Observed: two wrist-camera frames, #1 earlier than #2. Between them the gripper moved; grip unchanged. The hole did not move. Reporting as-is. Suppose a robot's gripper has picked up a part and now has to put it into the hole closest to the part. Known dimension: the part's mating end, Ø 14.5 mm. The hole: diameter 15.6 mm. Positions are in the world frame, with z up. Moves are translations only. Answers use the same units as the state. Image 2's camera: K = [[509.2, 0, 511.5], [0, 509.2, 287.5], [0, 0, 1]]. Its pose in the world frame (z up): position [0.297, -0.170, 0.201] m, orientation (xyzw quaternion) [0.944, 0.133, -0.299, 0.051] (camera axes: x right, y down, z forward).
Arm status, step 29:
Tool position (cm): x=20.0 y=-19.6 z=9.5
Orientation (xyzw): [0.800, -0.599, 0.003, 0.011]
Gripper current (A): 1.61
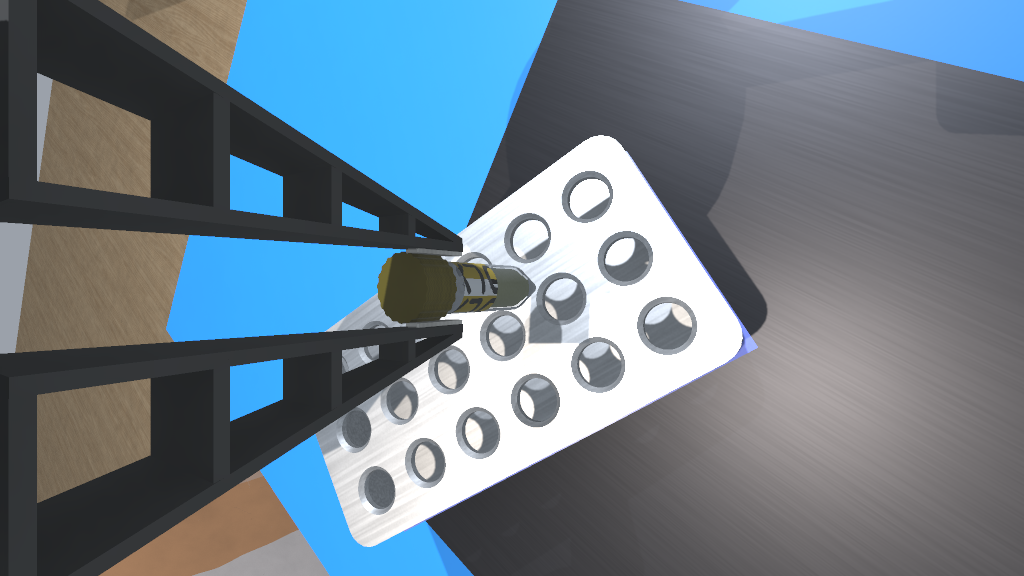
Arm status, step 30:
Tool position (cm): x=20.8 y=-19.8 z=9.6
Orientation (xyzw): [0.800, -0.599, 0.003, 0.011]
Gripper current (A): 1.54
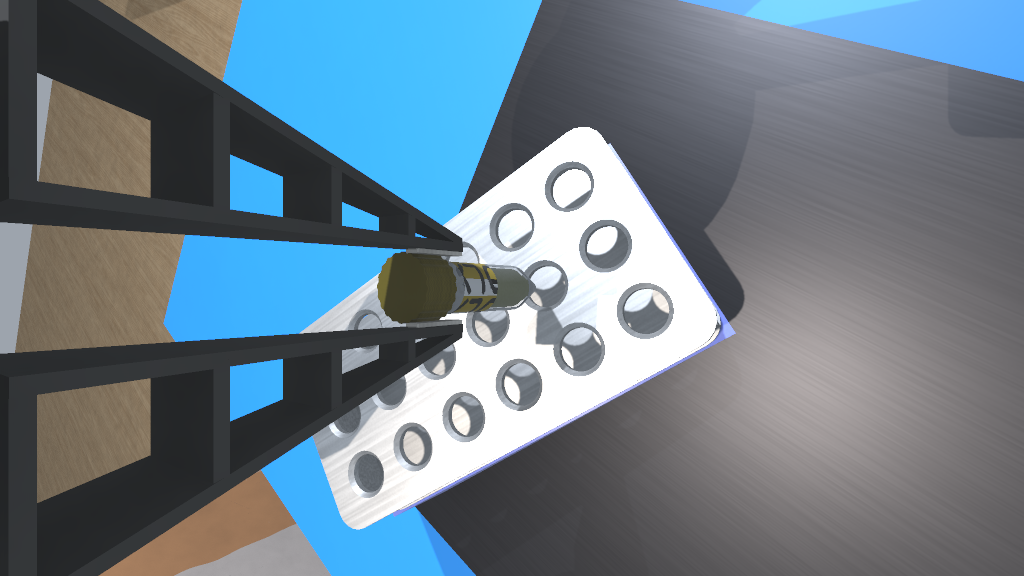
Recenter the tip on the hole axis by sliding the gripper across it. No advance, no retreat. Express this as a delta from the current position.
x=0.0 y=0.2 z=0.0

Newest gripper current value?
1.54 A

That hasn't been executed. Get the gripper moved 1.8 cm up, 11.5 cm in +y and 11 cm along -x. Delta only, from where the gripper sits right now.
x=-11.0 y=11.5 z=1.8
